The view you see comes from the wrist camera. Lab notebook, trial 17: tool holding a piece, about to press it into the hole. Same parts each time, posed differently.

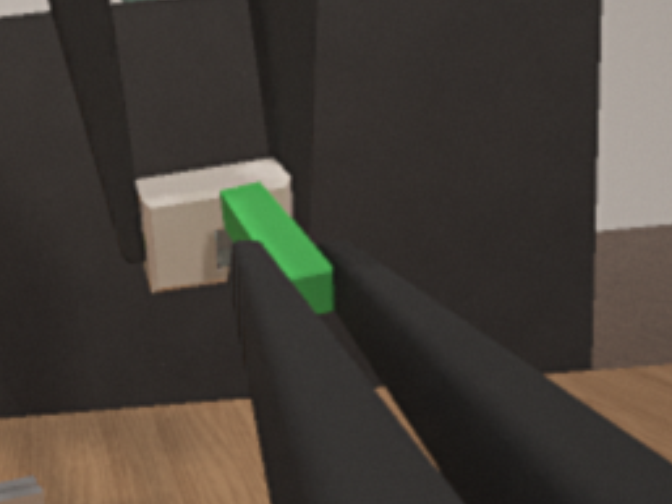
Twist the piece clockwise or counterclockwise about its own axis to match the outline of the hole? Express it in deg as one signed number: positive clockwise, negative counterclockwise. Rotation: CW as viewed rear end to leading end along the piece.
4
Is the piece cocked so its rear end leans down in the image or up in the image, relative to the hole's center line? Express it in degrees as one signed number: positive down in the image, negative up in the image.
2
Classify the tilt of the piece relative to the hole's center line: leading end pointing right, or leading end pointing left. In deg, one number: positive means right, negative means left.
-2
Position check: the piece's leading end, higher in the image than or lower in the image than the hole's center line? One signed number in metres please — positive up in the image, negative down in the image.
0.014

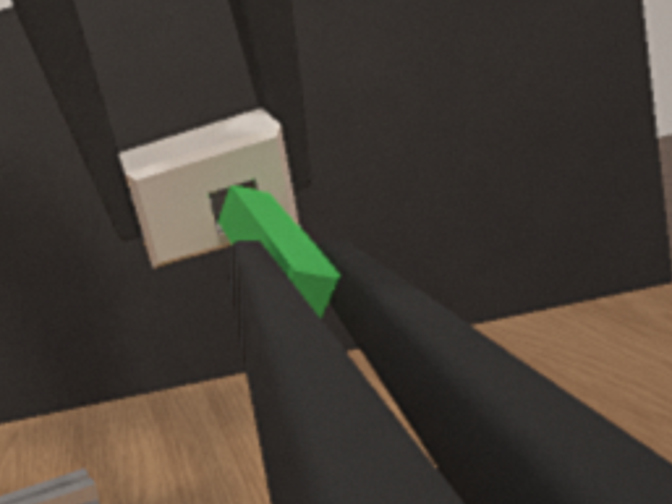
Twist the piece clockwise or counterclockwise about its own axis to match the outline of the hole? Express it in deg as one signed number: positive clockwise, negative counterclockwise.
-30
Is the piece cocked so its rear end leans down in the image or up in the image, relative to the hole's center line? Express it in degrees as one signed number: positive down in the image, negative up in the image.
0
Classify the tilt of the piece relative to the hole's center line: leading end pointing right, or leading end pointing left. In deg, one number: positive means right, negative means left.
-1
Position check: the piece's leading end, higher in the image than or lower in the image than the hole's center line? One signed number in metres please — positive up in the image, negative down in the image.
0.000

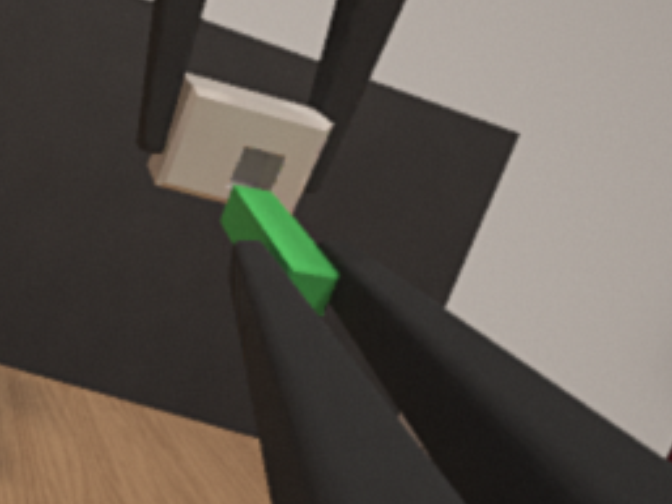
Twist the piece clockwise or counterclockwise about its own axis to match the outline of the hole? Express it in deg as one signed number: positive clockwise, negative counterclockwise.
4
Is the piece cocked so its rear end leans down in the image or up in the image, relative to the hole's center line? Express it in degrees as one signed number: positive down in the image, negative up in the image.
0
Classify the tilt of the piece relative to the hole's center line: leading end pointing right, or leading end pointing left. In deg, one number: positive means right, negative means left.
0
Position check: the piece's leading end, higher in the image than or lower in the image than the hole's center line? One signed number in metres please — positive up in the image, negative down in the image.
-0.004

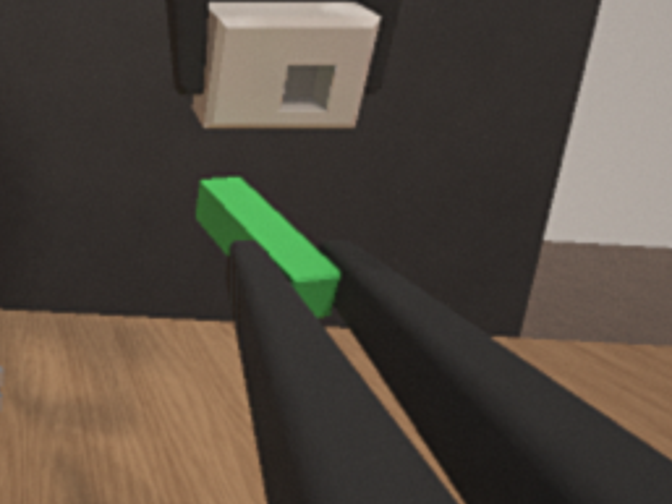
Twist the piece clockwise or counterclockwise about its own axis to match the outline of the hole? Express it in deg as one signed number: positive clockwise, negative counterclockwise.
0
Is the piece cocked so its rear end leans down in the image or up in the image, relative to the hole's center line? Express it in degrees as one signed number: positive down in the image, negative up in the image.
0
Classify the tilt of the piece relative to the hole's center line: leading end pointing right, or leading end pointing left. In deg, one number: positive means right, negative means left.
-11
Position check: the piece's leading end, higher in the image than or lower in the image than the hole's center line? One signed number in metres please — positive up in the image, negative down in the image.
-0.021

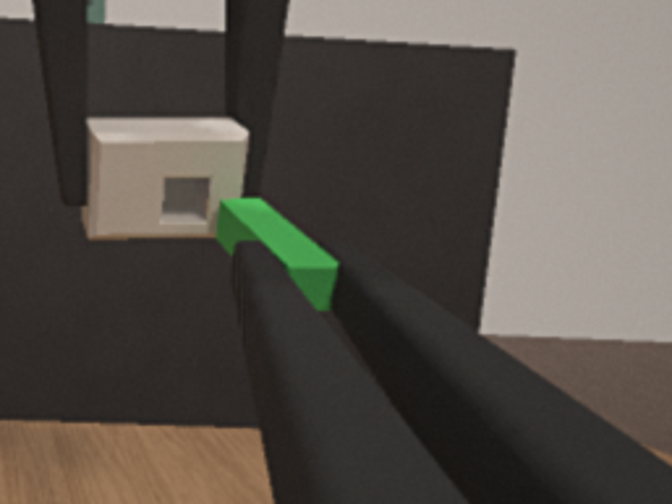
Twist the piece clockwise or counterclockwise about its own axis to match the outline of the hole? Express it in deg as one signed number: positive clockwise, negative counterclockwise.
0
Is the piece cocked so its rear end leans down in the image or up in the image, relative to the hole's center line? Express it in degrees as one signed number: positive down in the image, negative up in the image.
-2
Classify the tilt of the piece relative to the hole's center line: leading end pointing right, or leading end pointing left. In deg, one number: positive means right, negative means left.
0
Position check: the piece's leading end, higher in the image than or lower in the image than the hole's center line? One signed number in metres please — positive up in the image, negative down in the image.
-0.004

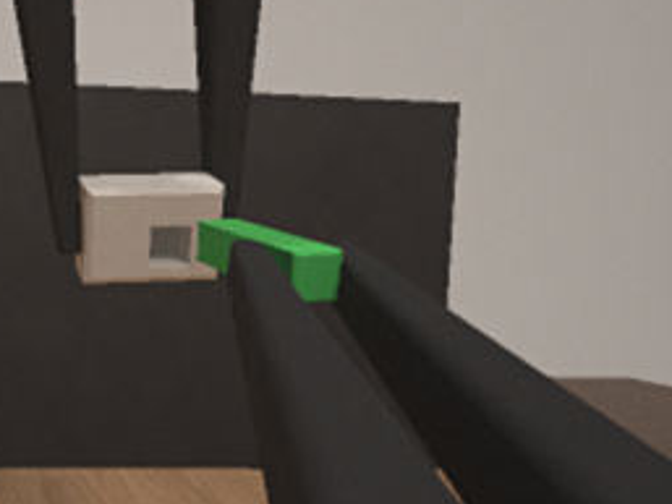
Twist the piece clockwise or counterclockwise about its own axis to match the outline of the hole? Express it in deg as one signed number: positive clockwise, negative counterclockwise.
0
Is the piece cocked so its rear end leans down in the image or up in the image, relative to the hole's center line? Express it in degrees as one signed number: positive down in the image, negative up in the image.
-7
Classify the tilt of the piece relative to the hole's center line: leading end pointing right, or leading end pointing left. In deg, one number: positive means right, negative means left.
-5
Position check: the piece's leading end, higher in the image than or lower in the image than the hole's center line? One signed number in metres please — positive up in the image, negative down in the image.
0.007

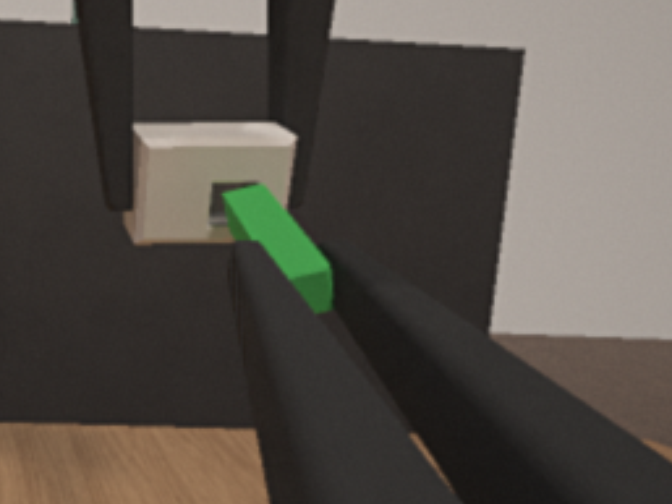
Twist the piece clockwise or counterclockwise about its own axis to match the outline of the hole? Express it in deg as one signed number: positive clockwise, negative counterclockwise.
15
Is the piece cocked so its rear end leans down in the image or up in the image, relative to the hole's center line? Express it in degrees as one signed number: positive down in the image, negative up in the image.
3
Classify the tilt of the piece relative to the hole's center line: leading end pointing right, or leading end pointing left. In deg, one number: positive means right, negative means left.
3
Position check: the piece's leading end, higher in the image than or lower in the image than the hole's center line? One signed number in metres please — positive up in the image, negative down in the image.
0.000

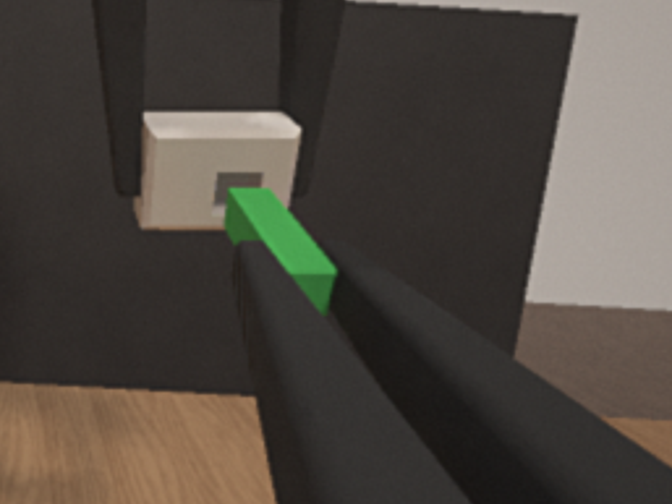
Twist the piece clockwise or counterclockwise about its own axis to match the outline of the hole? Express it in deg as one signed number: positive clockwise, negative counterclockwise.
0
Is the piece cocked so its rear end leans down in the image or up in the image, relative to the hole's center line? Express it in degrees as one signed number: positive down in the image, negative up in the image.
0
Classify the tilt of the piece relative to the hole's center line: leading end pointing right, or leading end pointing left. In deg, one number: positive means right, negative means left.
0
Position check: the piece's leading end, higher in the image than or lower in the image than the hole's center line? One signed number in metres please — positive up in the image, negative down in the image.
0.000
